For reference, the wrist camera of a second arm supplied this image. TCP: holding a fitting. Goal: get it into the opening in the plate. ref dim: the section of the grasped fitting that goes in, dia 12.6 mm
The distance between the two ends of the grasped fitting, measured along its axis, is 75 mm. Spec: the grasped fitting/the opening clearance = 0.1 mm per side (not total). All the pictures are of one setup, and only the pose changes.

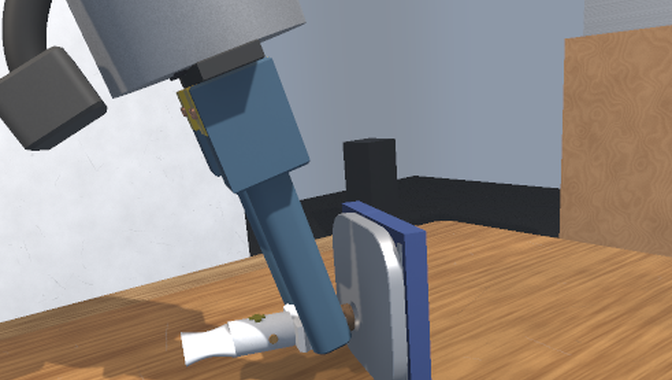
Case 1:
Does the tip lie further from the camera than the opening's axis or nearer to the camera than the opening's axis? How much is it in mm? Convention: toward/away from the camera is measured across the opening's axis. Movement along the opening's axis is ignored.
nearer, 0.1 mm
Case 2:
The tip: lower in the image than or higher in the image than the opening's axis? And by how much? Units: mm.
0.0 mm
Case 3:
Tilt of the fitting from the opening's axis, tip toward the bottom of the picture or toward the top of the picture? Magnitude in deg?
0°
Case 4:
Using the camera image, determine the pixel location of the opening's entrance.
(354, 316)
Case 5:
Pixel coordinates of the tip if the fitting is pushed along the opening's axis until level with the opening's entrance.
(354, 316)
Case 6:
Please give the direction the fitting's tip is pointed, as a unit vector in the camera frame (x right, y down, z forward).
[0.96, -0.16, 0.24]

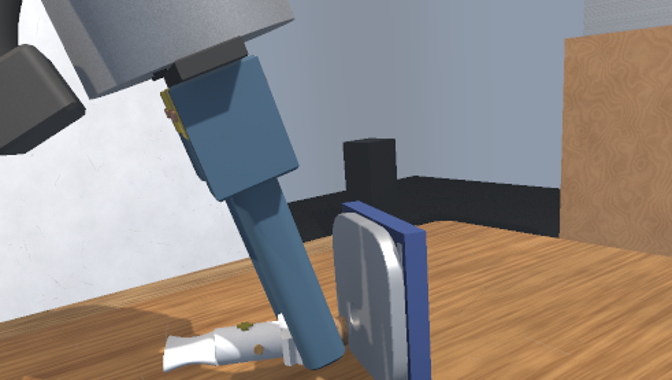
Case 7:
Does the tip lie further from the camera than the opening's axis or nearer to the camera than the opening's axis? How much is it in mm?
nearer, 13.3 mm
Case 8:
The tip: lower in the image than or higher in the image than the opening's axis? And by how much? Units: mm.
lower, 5.5 mm
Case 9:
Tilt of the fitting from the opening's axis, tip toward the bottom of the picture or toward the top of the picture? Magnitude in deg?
down, 4°
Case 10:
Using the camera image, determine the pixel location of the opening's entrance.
(354, 316)
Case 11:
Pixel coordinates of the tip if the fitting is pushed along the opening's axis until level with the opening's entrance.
(365, 326)
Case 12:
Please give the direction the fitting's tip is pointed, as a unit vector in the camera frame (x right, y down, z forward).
[0.99, -0.11, 0.10]

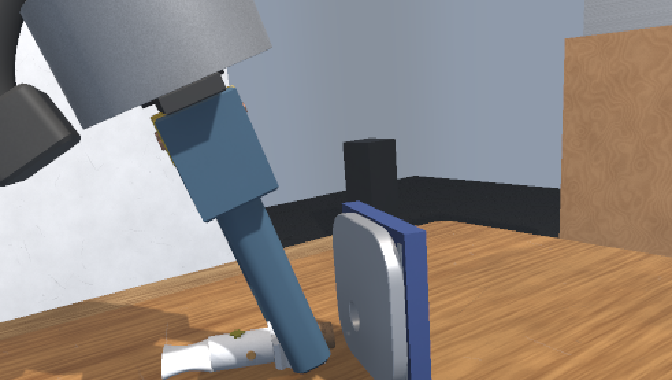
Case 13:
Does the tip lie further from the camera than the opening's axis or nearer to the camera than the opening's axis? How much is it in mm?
further, 4.4 mm
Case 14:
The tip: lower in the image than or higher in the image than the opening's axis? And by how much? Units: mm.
lower, 6.5 mm
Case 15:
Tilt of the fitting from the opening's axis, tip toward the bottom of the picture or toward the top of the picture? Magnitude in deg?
down, 2°
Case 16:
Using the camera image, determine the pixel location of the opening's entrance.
(354, 316)
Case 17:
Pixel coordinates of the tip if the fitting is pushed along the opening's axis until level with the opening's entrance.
(354, 330)
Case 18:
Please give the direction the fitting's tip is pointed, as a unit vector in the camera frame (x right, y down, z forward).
[0.98, -0.14, 0.15]

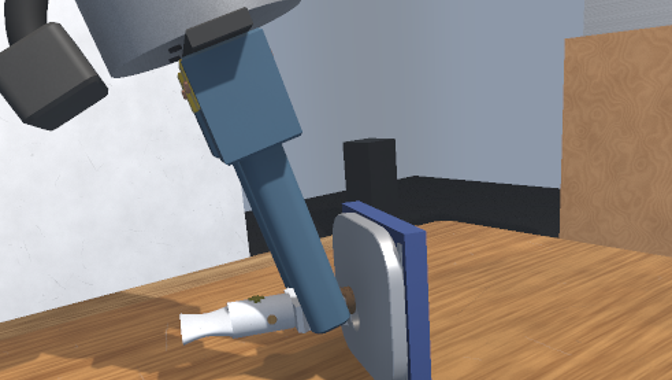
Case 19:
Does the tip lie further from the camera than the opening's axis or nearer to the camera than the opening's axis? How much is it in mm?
nearer, 4.0 mm
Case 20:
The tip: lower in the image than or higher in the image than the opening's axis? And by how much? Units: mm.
higher, 7.4 mm
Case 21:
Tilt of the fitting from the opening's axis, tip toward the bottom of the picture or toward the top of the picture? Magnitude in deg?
down, 1°
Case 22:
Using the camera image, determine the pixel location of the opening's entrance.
(354, 316)
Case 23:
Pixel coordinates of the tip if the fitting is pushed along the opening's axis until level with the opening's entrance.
(353, 299)
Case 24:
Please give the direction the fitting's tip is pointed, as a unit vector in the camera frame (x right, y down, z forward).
[0.97, -0.15, 0.21]

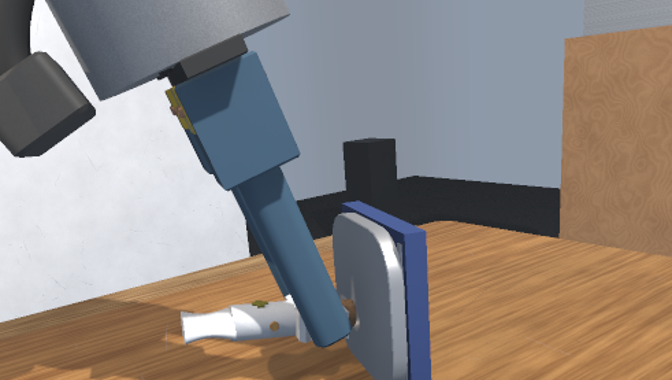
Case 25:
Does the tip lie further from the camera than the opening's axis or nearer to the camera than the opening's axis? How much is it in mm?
nearer, 0.6 mm
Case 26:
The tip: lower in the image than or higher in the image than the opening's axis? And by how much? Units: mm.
higher, 1.6 mm
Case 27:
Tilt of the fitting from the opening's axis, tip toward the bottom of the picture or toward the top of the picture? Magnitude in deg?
down, 5°
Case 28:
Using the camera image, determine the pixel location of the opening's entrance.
(354, 316)
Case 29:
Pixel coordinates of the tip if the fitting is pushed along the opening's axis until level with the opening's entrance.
(353, 312)
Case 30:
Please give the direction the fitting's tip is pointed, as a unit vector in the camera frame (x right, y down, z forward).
[0.96, -0.06, 0.27]

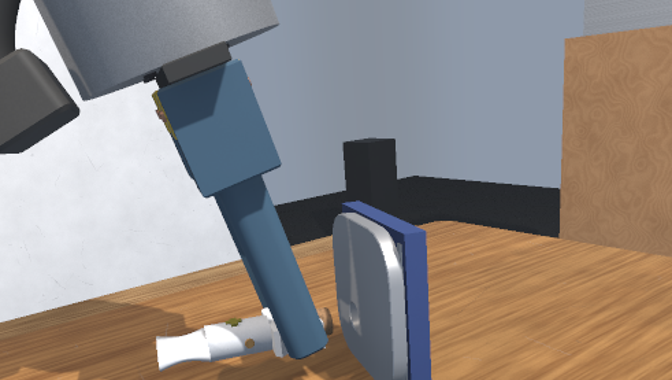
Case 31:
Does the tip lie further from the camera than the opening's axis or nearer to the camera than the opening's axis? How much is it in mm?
0.0 mm
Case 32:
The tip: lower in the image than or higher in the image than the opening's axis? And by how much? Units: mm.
0.0 mm
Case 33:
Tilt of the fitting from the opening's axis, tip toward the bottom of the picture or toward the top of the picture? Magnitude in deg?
0°
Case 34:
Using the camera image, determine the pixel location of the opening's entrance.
(354, 316)
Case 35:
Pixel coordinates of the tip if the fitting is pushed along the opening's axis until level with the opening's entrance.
(354, 316)
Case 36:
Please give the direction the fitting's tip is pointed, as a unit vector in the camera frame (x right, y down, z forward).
[0.96, -0.16, 0.25]

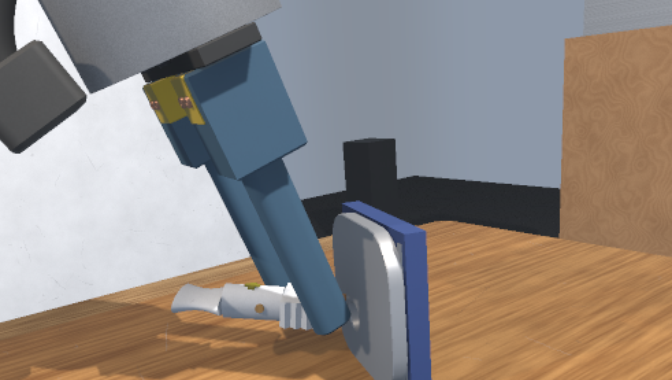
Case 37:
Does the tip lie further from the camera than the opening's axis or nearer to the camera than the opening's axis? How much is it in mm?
nearer, 1.7 mm
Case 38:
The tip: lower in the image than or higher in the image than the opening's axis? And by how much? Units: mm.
higher, 4.6 mm
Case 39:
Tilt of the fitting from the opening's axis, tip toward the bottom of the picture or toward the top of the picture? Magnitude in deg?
down, 14°
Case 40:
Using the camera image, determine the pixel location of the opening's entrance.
(354, 316)
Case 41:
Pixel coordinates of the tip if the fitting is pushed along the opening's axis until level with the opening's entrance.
(353, 305)
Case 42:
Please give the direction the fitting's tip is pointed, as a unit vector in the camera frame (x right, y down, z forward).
[1.00, 0.05, -0.06]

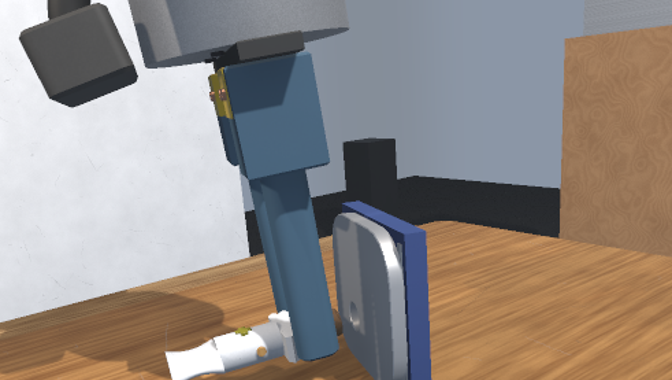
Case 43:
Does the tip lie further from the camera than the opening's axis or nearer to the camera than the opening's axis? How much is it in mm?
nearer, 2.1 mm
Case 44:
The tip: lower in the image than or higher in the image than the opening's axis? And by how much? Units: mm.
lower, 1.0 mm
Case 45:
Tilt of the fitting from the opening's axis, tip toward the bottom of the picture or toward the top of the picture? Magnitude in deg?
up, 5°
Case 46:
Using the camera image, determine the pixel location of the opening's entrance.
(354, 316)
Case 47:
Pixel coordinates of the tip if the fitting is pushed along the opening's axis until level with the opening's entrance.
(355, 318)
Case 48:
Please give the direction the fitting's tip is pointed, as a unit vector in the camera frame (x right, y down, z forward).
[0.93, -0.23, 0.28]
